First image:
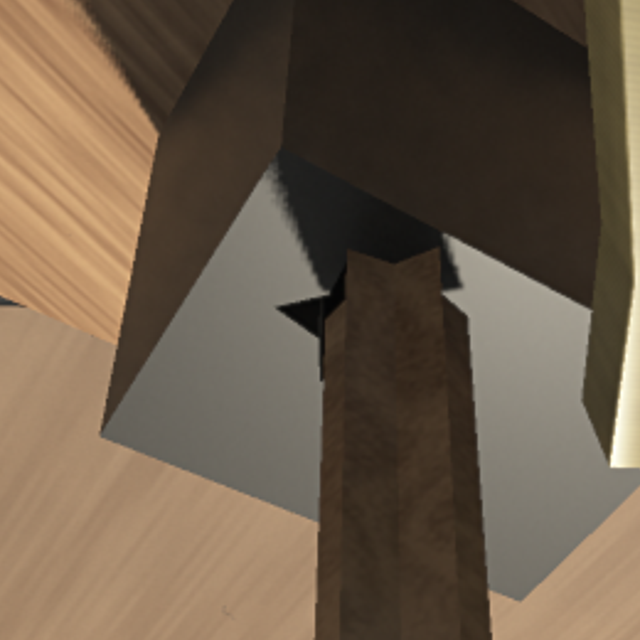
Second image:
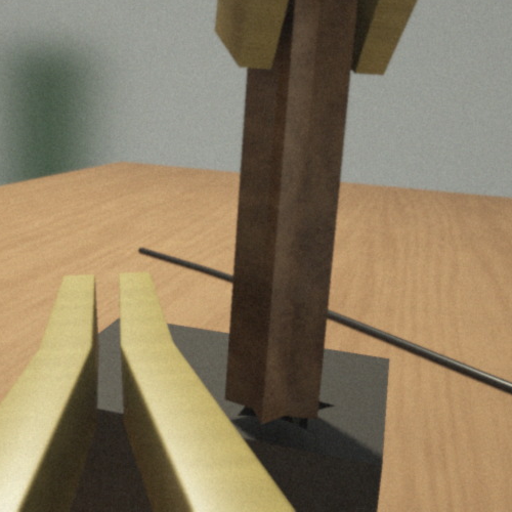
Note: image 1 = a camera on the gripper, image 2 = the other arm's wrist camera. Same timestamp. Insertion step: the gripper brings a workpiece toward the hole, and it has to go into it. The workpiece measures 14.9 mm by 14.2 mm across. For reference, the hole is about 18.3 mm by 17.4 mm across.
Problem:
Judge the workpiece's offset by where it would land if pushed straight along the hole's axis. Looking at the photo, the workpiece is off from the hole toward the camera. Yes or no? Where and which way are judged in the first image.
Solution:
Yes

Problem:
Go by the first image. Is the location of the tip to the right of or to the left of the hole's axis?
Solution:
right

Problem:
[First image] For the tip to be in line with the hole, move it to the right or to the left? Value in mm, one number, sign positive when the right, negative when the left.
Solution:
-3
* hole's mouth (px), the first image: x=363, y=324
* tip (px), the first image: x=396, y=299
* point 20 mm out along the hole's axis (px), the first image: x=360, y=453
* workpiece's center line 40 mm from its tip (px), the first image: x=401, y=589
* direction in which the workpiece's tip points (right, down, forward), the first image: [-0.08, -0.74, 0.67]
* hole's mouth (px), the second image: x=279, y=402
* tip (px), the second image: x=273, y=402
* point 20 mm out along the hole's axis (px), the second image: x=289, y=290
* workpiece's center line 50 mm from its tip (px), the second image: x=299, y=87
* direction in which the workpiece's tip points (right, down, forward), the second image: [-0.05, 0.98, 0.20]
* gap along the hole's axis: 3 mm
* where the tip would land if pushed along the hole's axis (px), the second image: x=272, y=419
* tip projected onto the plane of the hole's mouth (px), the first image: x=395, y=281
